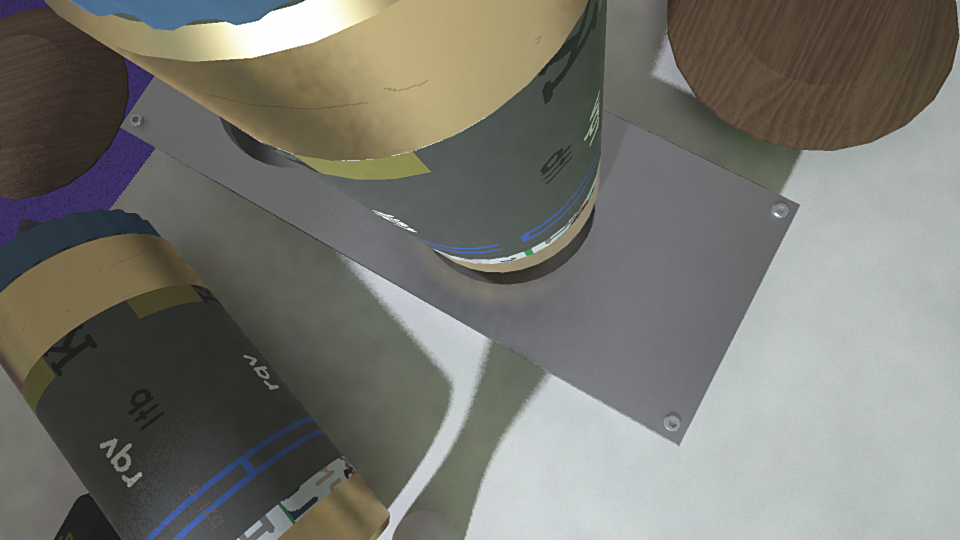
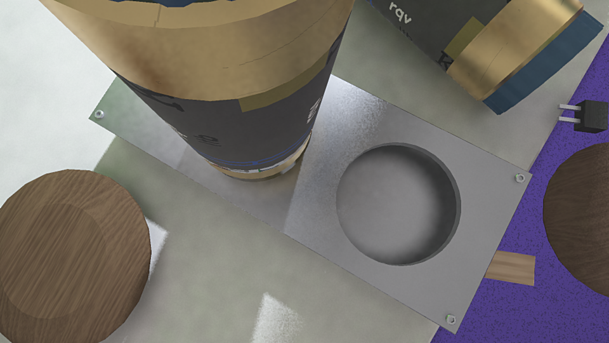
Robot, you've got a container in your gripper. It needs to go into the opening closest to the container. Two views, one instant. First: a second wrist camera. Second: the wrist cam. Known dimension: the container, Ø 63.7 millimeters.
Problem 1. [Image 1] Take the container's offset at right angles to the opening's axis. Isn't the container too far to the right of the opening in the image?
No
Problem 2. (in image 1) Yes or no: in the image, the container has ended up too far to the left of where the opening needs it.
Yes
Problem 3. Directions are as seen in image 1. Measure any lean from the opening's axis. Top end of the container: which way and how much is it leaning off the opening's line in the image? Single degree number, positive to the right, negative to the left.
-8.1°
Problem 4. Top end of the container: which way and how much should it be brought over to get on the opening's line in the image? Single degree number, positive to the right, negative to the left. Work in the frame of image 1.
8.1°
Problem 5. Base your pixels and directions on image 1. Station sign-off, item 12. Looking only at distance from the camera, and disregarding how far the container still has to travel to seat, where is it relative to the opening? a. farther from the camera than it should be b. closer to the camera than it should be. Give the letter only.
a
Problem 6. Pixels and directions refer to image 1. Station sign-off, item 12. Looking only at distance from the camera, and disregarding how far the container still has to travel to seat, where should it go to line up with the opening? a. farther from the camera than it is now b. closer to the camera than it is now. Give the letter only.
b
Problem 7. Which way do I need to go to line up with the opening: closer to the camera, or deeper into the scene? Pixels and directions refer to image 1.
Closer to the camera.
